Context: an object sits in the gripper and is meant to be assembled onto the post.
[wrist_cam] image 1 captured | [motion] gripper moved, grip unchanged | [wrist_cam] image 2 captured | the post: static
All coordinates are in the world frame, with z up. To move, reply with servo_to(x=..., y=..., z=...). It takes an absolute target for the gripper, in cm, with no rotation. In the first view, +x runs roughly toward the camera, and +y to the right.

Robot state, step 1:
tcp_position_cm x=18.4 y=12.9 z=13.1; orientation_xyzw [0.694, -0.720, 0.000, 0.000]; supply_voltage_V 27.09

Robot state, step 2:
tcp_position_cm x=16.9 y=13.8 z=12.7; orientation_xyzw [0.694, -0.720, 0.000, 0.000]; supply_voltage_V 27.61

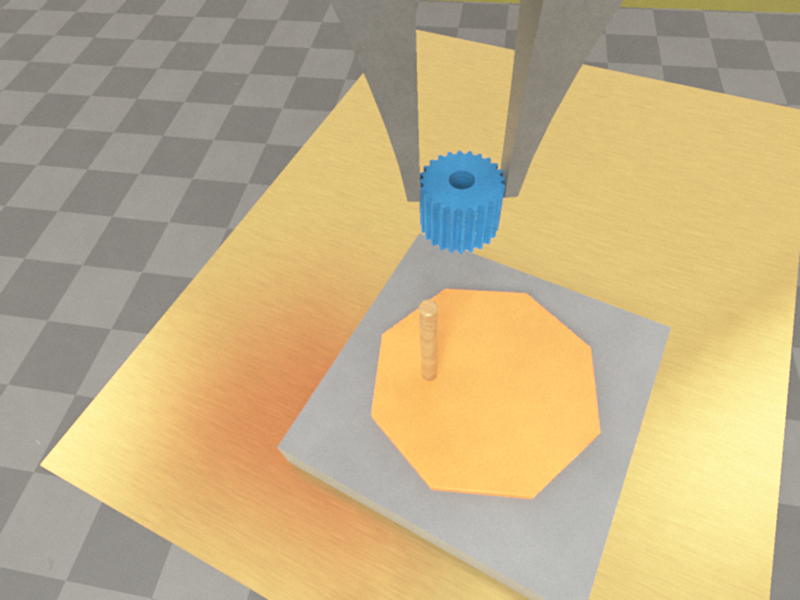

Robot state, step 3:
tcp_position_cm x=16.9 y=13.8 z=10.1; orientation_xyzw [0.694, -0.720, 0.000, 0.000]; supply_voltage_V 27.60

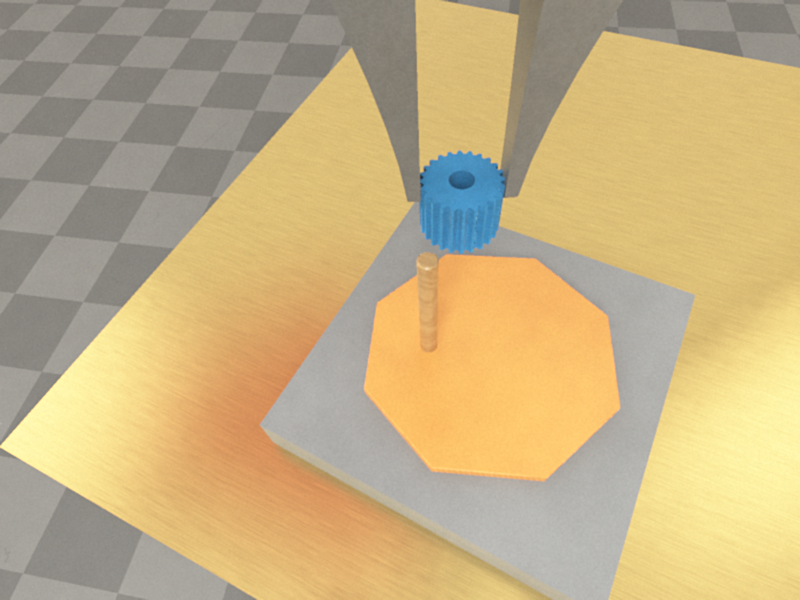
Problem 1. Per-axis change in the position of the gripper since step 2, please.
x=0.0 y=0.0 z=-2.6

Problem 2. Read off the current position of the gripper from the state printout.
x=16.9 y=13.8 z=10.1

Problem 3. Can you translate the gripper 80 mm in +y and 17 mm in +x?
servo_to(x=18.6, y=21.8, z=10.1)
